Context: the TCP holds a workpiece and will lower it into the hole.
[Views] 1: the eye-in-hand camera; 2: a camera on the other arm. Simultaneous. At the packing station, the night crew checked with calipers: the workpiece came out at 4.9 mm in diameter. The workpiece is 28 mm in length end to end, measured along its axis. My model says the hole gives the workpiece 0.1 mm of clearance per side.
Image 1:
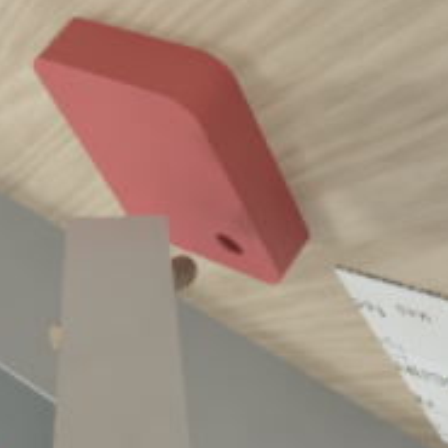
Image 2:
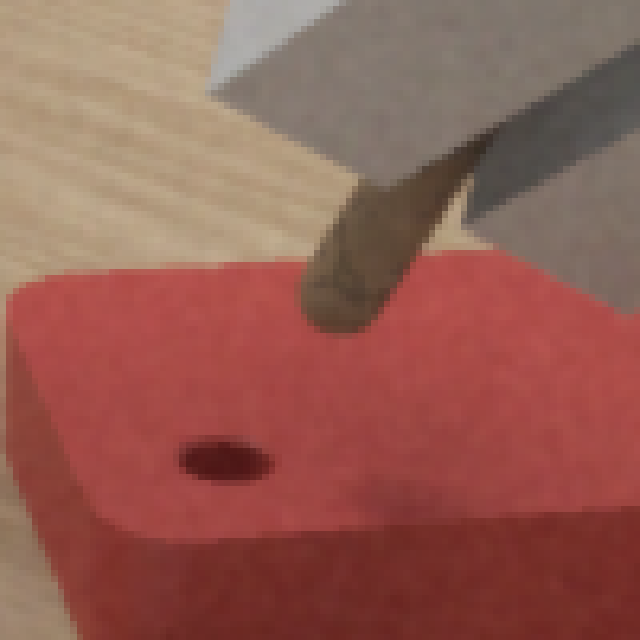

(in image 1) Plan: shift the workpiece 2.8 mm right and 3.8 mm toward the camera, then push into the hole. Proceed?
Not yet. That move goes the wrong way. Tilt the workpiece's back end 18° right and 24° away from the camera, pivoting on its tip. Move the workpiece 2.8 mm right and 3.8 mm away from the camera. Then push it straight in.
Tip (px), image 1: (192, 265)
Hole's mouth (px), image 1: (228, 245)
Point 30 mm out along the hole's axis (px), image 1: (119, 396)
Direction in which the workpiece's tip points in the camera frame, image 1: [0.65, -0.30, 0.69]
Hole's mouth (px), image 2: (227, 458)
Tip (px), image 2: (318, 328)
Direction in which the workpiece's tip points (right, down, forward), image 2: [-0.53, 0.80, 0.27]
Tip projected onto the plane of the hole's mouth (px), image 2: (311, 453)
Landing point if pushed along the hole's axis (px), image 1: (219, 227)
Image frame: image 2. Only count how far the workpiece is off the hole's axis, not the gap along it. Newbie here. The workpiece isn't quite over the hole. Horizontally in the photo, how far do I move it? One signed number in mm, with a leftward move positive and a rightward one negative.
+4.6 mm
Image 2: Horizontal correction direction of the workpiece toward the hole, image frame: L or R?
L
